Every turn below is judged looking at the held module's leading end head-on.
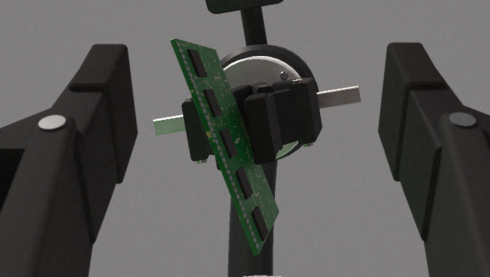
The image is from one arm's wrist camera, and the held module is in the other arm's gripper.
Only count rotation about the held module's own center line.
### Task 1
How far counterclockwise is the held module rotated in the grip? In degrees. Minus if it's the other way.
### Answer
12.4
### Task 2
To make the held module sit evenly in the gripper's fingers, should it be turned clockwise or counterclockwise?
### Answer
clockwise
